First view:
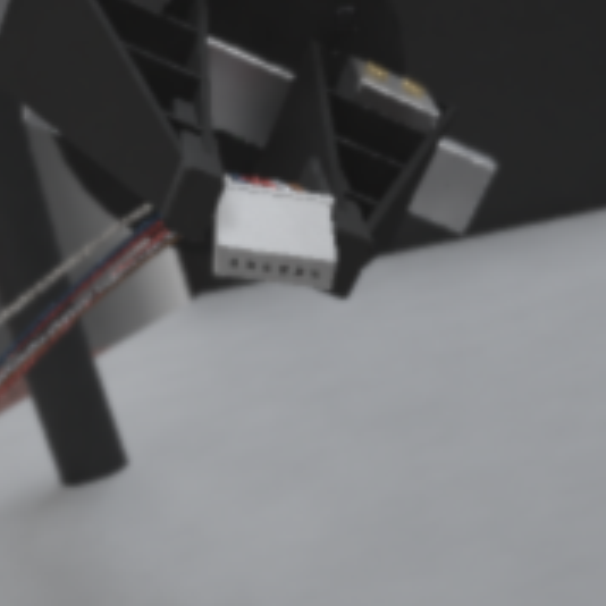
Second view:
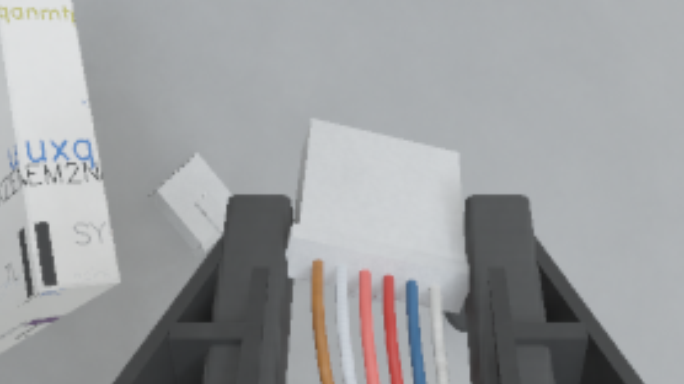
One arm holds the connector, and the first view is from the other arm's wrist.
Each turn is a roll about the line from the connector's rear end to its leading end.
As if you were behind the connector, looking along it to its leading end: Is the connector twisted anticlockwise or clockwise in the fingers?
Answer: Clockwise

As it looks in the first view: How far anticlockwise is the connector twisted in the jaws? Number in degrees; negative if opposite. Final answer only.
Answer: 15.4
